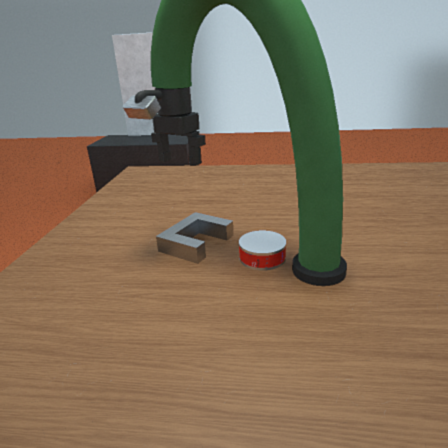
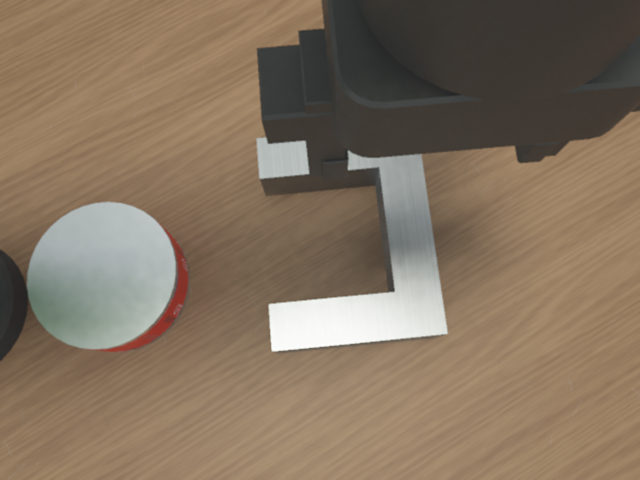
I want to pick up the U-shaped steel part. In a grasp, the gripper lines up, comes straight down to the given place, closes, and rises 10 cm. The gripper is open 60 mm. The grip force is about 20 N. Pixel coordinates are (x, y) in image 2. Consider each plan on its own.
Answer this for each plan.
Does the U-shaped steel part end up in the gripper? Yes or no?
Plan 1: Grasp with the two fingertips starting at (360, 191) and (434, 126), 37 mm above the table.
No
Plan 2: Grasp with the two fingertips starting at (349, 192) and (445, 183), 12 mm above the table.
No
